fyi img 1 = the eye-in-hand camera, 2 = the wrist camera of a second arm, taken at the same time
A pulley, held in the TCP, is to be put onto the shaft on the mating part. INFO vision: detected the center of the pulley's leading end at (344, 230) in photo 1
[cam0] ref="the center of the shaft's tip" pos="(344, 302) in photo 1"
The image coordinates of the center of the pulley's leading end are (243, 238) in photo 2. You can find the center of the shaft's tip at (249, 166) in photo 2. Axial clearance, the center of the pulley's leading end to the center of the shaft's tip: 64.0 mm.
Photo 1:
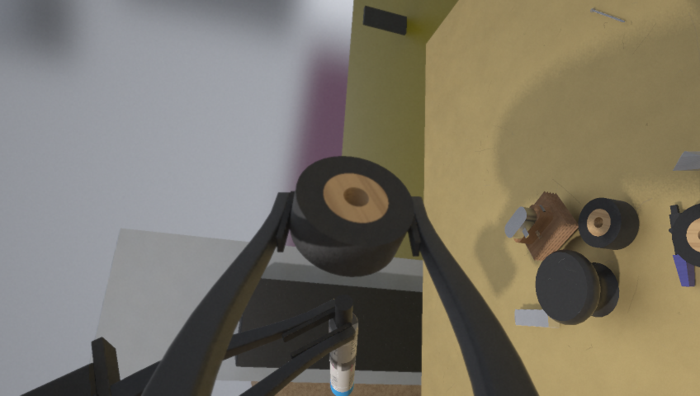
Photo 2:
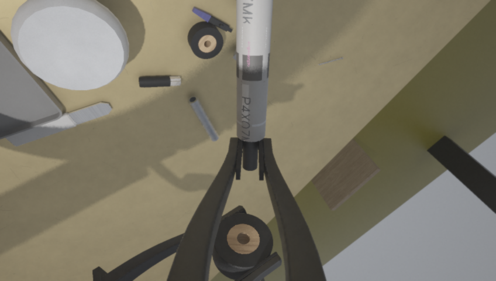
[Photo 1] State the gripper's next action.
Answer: Tilt the pulley's tail end 11.5° to the left, pivoting on its leading end. Move the pulley 3.9 mm away from the viewer. Then push it straight on.
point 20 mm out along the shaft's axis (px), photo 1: (344, 281)
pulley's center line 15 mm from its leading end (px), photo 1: (353, 205)
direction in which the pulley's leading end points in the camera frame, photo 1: [-0.22, 0.67, 0.71]
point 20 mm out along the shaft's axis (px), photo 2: (249, 190)
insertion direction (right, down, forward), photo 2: [0.02, -0.86, -0.52]
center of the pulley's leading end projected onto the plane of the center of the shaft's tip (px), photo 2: (244, 168)
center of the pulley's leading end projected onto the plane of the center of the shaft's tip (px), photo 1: (343, 309)
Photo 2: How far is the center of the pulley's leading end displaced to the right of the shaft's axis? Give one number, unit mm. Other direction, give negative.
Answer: -3.3
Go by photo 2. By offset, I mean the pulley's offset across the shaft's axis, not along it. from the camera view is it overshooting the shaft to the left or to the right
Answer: to the left
